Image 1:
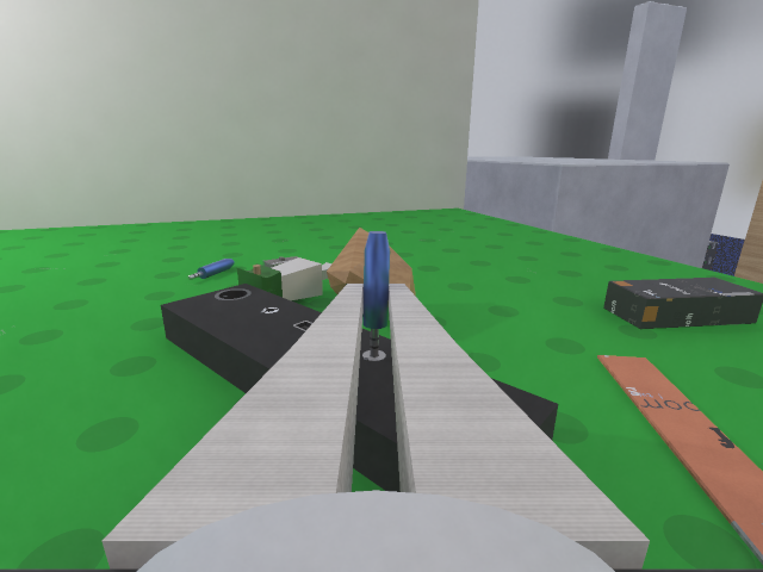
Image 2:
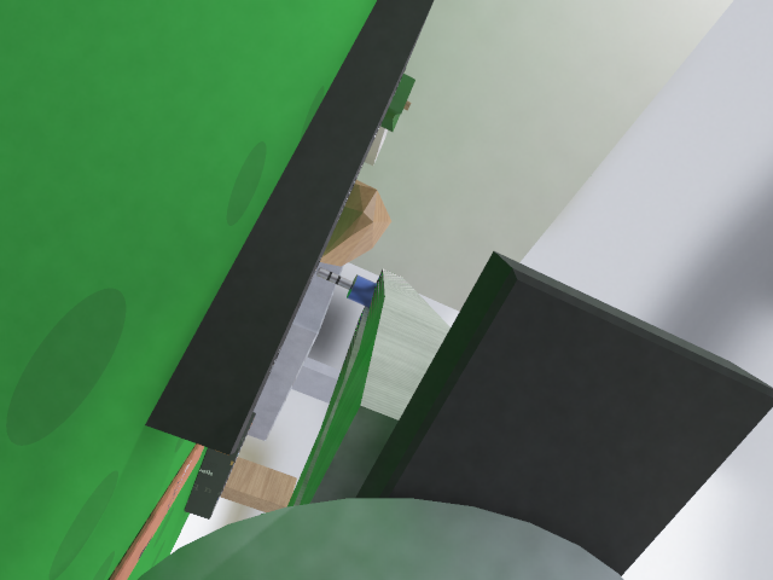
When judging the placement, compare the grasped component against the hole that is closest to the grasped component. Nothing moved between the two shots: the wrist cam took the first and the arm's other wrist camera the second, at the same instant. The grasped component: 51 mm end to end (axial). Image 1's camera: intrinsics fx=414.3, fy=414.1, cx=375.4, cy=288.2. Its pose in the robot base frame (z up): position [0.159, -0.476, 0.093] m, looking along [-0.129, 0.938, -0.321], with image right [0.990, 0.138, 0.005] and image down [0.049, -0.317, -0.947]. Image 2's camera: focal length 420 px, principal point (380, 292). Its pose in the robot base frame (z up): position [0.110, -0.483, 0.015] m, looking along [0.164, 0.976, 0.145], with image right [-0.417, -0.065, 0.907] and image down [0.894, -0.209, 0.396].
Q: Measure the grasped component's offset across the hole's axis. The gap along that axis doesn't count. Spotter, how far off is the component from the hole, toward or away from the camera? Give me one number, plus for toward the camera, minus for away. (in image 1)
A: +2.8 mm
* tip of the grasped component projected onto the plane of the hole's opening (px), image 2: (315, 269)
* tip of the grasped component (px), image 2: (317, 270)
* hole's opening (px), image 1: (374, 355)
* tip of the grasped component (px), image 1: (374, 356)
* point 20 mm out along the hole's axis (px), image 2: (364, 289)
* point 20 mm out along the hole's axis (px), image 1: (374, 310)
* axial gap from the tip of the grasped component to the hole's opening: 0.9 mm
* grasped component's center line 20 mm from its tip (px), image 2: (366, 292)
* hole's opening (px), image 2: (316, 267)
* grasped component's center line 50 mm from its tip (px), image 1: (377, 233)
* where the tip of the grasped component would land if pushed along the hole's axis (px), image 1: (374, 358)
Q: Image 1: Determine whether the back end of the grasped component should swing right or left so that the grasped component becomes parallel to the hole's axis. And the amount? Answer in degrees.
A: left, 1°
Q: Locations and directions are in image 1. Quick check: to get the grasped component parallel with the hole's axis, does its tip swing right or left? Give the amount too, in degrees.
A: right, 1°
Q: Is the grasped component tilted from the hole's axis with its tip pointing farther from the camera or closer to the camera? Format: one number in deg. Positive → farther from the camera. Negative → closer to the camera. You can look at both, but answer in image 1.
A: -2
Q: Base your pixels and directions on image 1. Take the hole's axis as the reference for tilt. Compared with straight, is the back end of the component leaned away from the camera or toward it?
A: Away from the camera
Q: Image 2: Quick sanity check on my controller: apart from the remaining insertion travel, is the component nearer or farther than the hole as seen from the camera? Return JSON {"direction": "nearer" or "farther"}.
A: {"direction": "nearer"}
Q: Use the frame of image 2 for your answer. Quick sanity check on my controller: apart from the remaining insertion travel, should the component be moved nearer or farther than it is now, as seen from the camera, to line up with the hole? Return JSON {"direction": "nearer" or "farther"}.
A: {"direction": "farther"}
